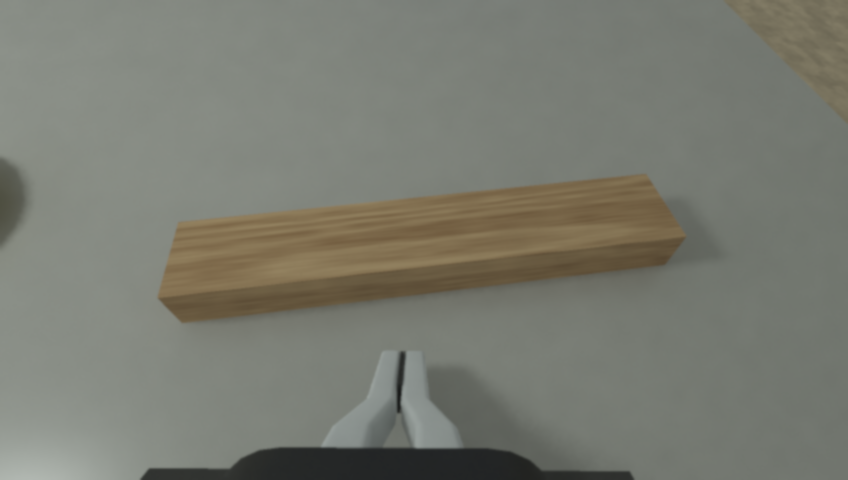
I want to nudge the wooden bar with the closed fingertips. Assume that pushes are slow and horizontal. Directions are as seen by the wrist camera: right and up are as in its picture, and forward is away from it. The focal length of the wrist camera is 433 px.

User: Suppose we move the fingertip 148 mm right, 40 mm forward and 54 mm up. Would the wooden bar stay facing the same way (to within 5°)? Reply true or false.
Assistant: true
